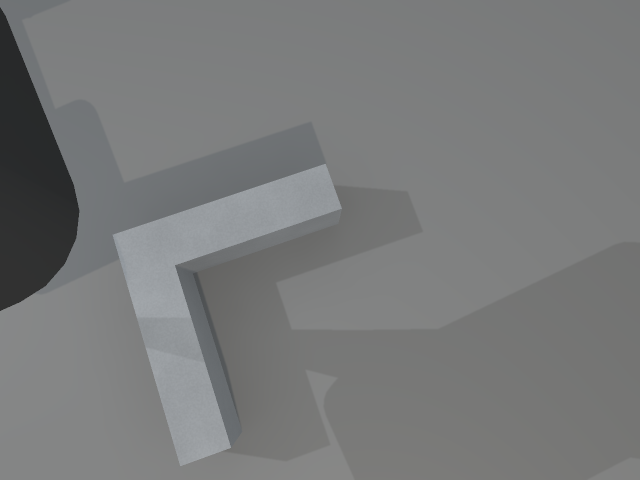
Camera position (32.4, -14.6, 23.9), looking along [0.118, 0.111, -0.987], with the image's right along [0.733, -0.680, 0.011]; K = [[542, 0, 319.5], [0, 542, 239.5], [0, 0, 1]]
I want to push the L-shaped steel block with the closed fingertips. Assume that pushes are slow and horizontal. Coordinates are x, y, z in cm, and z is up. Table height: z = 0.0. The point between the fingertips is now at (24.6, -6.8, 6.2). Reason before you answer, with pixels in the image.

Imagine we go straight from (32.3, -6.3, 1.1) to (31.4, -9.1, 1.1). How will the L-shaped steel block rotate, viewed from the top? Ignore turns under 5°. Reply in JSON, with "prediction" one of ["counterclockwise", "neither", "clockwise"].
Center of mass: (213, 286)
Path: (181, 186) to (208, 247)
Looking along the push, its line passes 0.4 cm left of the center of mass.
That leaves almost no lever to turn it.
Answer: {"prediction": "neither"}
